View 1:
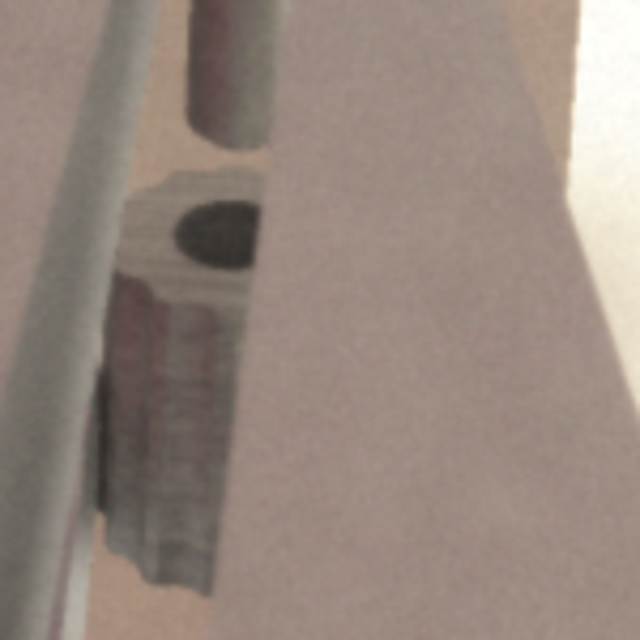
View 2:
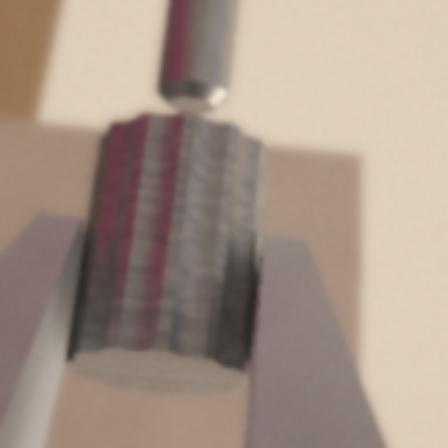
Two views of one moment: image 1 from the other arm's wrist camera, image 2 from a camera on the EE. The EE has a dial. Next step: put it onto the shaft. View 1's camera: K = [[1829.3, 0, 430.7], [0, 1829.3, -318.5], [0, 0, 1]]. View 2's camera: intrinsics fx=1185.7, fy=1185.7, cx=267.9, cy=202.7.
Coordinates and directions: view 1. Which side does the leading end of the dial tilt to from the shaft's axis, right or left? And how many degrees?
0.0°

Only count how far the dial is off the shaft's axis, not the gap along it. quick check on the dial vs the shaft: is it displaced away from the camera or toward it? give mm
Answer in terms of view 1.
toward the camera, 3 mm

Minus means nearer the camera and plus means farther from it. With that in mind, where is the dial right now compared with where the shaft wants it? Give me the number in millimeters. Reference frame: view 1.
-3 mm

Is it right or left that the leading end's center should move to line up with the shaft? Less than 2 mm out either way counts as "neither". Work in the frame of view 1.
neither

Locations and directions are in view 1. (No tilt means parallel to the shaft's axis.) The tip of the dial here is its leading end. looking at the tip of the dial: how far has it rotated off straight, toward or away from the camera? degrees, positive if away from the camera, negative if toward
+6.1°

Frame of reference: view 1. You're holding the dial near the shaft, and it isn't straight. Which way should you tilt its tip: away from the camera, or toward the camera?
toward
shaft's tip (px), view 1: [240, 128]
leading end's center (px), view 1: [232, 233]
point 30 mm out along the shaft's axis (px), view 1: [218, 481]
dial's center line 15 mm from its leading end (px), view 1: [220, 433]
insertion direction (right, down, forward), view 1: [0.09, -0.91, -0.40]
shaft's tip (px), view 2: [191, 106]
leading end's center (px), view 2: [185, 149]
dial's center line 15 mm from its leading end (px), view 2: [165, 309]
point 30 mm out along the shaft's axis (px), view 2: [151, 428]
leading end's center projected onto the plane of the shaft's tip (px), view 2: [192, 93]
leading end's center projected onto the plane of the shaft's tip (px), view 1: [237, 163]
